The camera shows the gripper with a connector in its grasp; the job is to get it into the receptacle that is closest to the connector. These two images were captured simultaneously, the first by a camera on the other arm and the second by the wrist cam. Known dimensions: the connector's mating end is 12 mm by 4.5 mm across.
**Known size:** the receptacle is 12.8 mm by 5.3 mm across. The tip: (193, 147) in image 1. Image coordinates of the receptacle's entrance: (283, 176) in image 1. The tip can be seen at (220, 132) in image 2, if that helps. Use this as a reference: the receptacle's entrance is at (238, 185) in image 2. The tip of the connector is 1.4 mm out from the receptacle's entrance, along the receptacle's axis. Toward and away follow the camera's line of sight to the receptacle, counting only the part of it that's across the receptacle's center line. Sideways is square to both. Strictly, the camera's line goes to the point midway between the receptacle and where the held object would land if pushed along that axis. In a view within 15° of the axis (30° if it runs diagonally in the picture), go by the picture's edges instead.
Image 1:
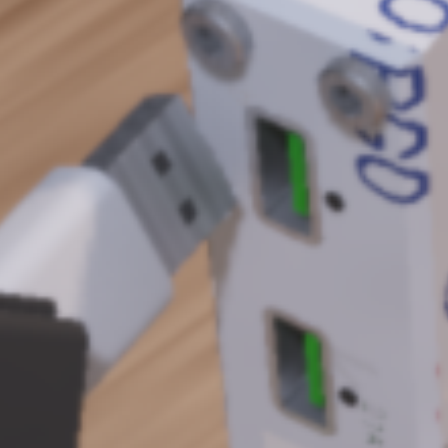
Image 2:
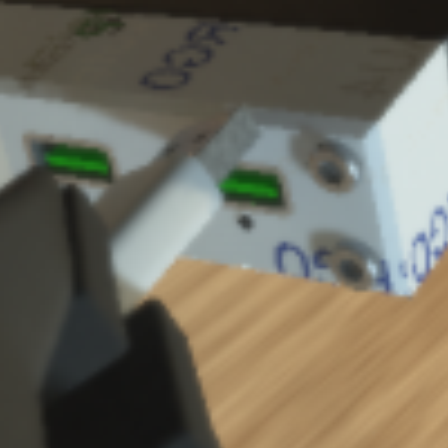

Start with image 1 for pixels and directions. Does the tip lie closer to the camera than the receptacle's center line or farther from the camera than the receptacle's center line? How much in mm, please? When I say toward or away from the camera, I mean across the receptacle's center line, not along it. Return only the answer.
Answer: farther, 4 mm
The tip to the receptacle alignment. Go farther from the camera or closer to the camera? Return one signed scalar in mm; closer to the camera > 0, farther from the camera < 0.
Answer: 4
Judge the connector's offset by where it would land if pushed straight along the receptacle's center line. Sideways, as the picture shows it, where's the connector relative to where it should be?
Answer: Too far left
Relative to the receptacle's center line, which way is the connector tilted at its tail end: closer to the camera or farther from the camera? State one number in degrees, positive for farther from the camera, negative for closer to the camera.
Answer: -1
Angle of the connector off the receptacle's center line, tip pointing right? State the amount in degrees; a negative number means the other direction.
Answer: -1
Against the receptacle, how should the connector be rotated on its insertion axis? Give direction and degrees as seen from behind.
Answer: Clockwise 27°
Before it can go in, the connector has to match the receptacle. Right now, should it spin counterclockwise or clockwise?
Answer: clockwise
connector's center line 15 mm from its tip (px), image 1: (94, 254)
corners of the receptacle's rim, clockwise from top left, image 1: (254, 112), (304, 135), (312, 239), (263, 216)
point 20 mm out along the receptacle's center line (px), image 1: (147, 322)
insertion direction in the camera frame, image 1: [0.57, -0.57, 0.58]
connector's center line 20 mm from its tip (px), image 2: (133, 230)
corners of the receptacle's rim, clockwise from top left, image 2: (189, 161), (278, 173), (287, 209), (198, 196)
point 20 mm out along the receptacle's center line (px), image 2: (152, 280)
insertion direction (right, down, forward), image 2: [0.57, -0.56, 0.60]
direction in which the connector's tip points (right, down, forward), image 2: [0.56, -0.58, 0.59]
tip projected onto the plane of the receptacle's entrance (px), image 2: (226, 126)
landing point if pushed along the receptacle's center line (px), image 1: (203, 137)
